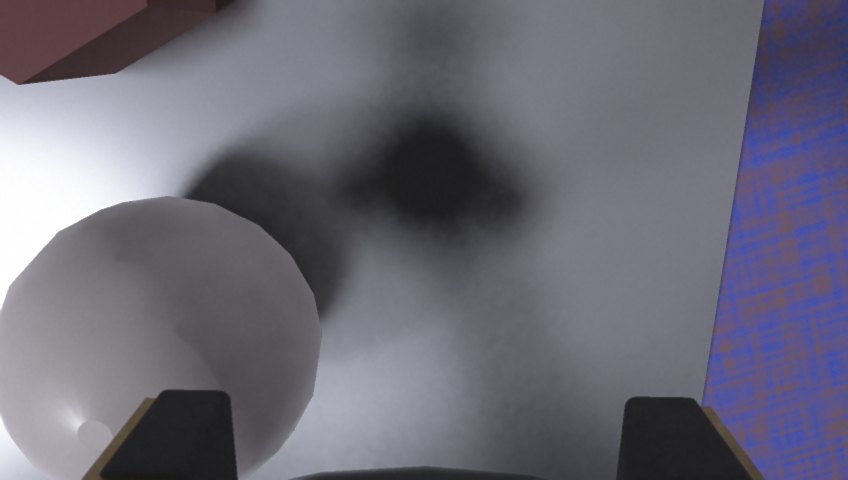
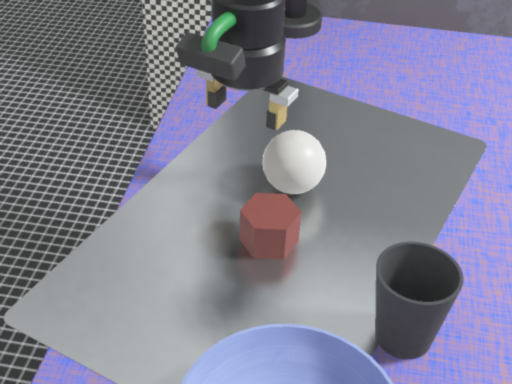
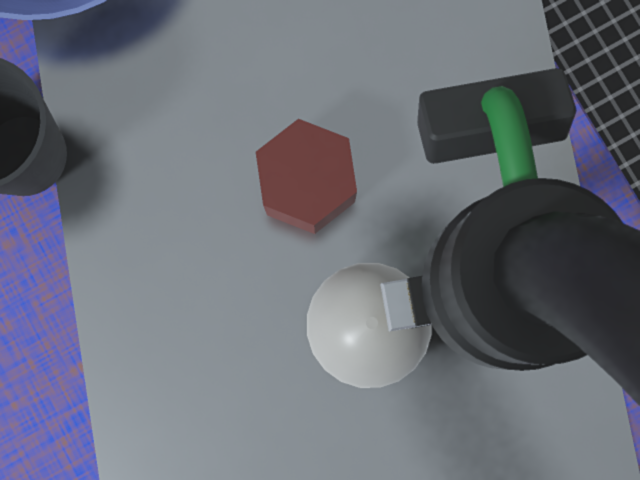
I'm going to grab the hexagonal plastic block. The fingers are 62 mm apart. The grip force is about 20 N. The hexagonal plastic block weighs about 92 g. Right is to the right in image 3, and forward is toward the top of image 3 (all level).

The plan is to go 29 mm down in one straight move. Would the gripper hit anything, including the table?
Yes
